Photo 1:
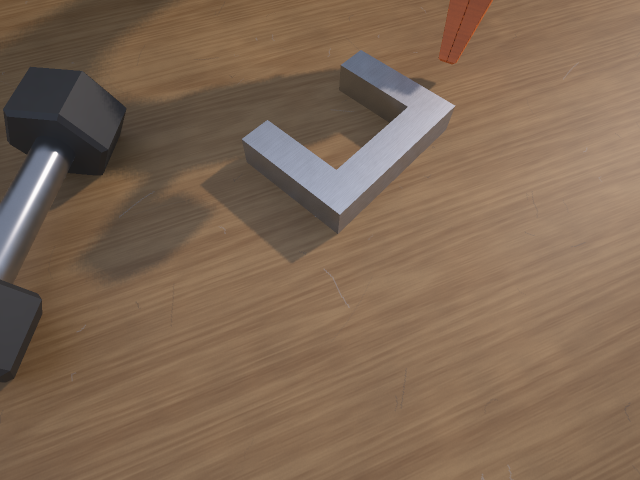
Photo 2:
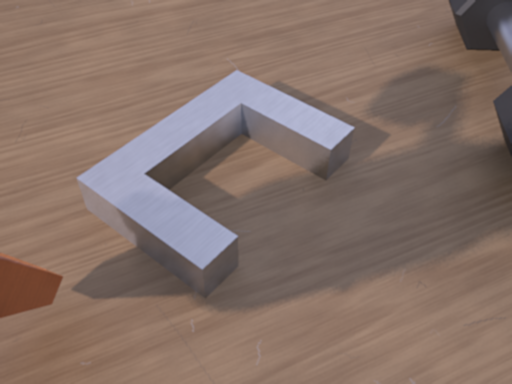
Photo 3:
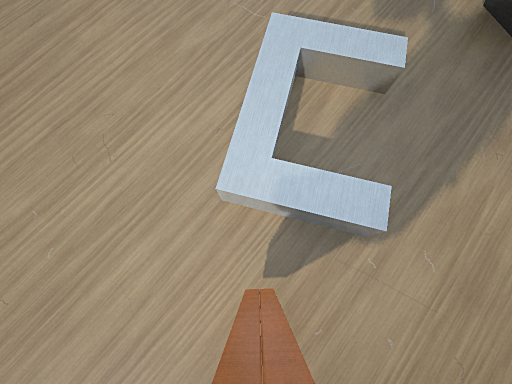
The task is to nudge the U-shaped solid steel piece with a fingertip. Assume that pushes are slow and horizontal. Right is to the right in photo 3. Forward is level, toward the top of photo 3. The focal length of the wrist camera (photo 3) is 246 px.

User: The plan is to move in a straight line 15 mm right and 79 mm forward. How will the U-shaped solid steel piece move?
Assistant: It slides along with almost no turn.

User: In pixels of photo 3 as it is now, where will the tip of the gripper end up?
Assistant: (284, 155)

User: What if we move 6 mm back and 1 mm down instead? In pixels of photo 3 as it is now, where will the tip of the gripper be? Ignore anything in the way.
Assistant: (259, 310)

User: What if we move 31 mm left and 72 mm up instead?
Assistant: (128, 339)
